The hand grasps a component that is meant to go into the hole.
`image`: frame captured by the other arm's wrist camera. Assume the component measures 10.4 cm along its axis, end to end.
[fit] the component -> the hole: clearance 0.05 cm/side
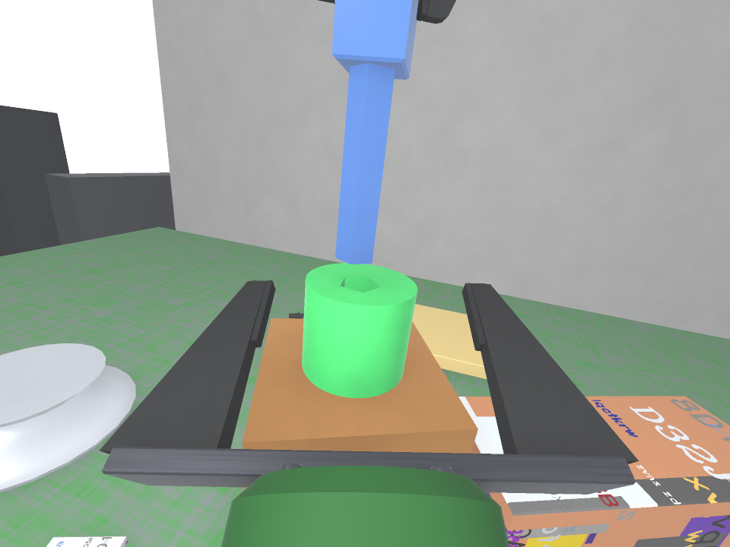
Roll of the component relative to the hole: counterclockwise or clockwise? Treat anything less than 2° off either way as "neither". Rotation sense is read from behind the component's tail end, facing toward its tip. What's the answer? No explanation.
clockwise

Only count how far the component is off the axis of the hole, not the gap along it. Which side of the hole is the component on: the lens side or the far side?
the far side

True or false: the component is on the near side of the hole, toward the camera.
False

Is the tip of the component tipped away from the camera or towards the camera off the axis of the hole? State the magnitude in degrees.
0°

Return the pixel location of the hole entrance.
[359, 283]

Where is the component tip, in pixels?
[354, 258]

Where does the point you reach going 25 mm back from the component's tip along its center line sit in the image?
[360, 201]

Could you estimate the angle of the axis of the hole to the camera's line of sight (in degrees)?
68°

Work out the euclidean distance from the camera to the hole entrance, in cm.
13.7 cm

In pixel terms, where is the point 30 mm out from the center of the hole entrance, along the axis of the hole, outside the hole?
[367, 214]

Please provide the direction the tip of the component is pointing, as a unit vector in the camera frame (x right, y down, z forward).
[-0.10, 0.93, 0.34]

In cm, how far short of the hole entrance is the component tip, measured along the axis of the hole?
0.9 cm

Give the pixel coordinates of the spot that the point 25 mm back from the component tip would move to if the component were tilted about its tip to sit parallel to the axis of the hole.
[360, 201]

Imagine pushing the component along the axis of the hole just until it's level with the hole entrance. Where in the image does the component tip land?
[353, 277]
